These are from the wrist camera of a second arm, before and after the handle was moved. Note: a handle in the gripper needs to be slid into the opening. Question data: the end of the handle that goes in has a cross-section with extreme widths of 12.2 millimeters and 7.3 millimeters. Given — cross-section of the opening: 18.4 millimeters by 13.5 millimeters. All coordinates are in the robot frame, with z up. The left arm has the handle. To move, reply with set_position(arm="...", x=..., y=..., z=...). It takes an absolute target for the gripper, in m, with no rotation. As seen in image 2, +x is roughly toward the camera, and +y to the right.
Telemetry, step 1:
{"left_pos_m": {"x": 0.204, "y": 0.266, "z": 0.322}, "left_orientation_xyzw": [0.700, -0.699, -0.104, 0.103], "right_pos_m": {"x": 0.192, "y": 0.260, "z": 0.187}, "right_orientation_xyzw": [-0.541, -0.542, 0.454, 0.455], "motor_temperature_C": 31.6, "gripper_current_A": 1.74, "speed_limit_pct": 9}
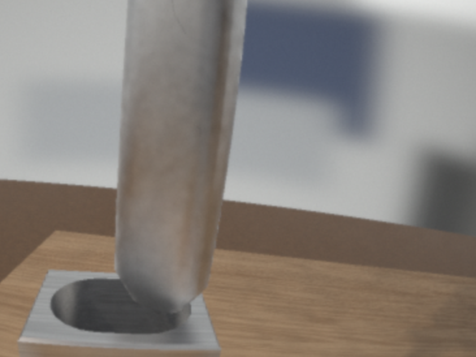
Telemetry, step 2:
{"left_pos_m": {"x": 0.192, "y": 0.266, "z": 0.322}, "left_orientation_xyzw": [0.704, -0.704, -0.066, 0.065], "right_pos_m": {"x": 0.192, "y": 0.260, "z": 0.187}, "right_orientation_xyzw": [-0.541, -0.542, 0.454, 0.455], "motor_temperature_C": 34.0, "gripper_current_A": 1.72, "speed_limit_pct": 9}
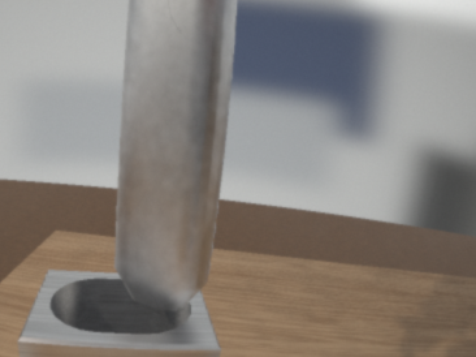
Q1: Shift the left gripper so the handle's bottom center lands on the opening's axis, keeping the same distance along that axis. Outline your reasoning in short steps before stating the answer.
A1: Now at {"x": 0.192, "y": 0.266, "z": 0.322}
Move by {"x": 0.000, "y": -0.005, "z": 0.000}
x: 0.192 + 0.000 = 0.192
y: 0.266 - 0.005 = 0.261
z: 0.322 + 0.000 = 0.322
Answer: set_position(arm="left", x=0.192, y=0.261, z=0.322)
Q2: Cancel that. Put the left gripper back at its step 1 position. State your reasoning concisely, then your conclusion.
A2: Now at {"x": 0.192, "y": 0.266, "z": 0.322}
Move by {"x": 0.012, "y": 0.000, "z": 0.000}
x: 0.192 + 0.012 = 0.204
y: 0.266 + 0.000 = 0.266
z: 0.322 + 0.000 = 0.322
Answer: set_position(arm="left", x=0.204, y=0.266, z=0.322)
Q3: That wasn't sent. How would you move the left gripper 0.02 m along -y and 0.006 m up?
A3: set_position(arm="left", x=0.192, y=0.246, z=0.328)
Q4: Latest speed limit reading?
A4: 9%
